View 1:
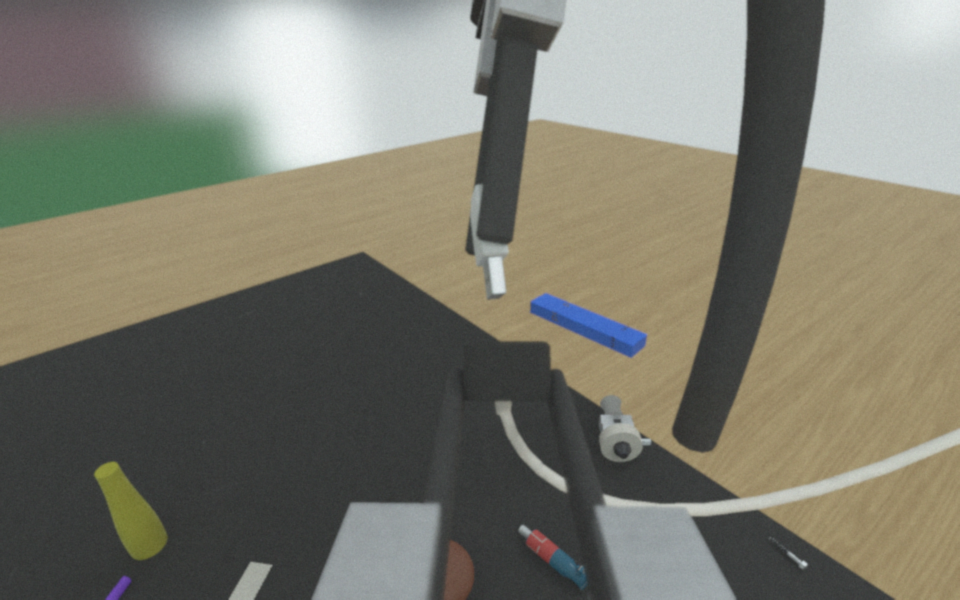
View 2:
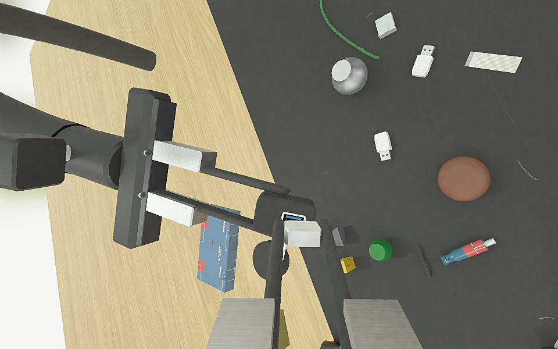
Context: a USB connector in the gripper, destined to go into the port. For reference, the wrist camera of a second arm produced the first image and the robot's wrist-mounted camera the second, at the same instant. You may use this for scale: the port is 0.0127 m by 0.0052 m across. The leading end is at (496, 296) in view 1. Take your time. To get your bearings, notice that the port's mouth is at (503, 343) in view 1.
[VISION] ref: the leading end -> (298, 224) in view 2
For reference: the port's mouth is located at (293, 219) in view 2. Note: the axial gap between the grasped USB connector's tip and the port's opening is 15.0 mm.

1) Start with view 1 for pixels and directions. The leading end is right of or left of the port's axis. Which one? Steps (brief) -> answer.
Leading end at (496, 296), port at (503, 343)
Gap along the axis ≈ 15.0 mm
Pushed straight in, it lands at (496, 343)
Its miss has a component of 7.1 px left
Scale that way ≈ 3.15 px/mm
Offset = 7.1 / 3.15 = 2.3 mm
Answer: left
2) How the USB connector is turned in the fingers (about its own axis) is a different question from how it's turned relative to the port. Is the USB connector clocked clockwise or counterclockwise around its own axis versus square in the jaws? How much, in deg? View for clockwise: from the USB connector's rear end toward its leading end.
clockwise, 2°
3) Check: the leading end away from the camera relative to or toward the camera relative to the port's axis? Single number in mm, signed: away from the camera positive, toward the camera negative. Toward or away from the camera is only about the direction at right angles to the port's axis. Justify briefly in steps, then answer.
View 1: leading end at (496, 296), port at (503, 343)
View 2: leading end at (298, 224), port at (293, 219)
Let g be the gap along the axis, d the offset away from view 1's camera, and s the offset to the right in view 1
s ≈ -2.3 mm
In view 1 it looks 14.9 mm out along the axis: 1.0 g - 0.02 d = 14.9
In view 2 it looks 3.1 mm across the axis (right is positive): 0.98 d - 0.22 s = 3.1
Solving: g = 15.0 mm, d = 2.6 mm
Answer: 2.6
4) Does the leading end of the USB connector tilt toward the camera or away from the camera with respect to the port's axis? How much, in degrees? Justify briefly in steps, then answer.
Leading end at (496, 296)
10 mm back along its center line: (492, 266)
If it were straight, that would be at (496, 266)
The difference has a component of 0.1 px away from the camera
At about 0.54 px/mm, that's 0.1 / 0.54 = 0.2 mm
Its rear end leans asin(0.2 / 10) = 1° that way, so its leading end points toward the camera
Answer: toward, 1°
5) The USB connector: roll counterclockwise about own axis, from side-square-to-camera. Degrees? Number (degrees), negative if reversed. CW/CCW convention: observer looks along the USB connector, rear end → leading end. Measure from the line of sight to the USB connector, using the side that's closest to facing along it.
11
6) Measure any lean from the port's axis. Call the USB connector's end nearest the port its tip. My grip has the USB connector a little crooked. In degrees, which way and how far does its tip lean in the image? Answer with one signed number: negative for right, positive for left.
-7°
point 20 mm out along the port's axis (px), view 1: (503, 280)
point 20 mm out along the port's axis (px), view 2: (293, 230)
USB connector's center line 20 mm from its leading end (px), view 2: (301, 231)
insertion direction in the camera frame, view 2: [0.04, -0.14, 0.99]
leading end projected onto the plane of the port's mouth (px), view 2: (298, 217)
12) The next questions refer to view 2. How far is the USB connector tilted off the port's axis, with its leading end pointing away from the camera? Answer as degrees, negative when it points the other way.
7
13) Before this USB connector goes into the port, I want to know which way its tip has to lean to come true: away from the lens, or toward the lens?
Toward the lens
